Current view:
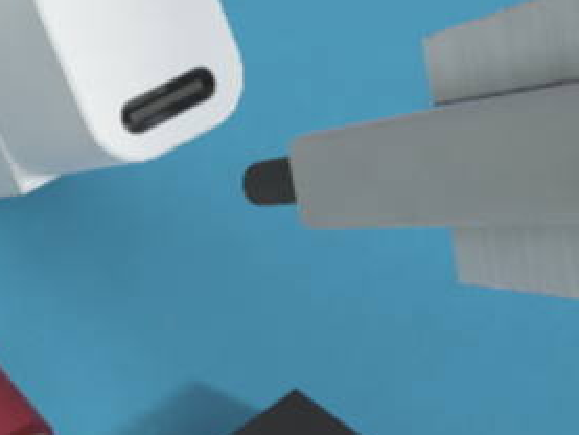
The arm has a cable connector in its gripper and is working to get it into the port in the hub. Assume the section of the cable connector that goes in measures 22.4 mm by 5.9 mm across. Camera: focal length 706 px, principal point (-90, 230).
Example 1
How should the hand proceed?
Roll the cable connector 14.4° counterclockwise, as seen from its tail end. Shift the cable connector 15.8 mm up in the image and 12.3 mm away from the camera. Then push it straight in.
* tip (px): (308, 173)
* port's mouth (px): (169, 100)
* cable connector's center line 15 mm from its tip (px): (415, 161)
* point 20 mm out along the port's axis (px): (242, 79)
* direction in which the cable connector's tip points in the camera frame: [-0.27, 0.02, 0.96]
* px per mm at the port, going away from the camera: 4.4
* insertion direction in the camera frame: [-0.27, 0.00, 0.96]
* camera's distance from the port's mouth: 15.1 cm
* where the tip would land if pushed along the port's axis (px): (129, 190)
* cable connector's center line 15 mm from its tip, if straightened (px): (414, 163)
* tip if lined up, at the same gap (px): (361, 45)
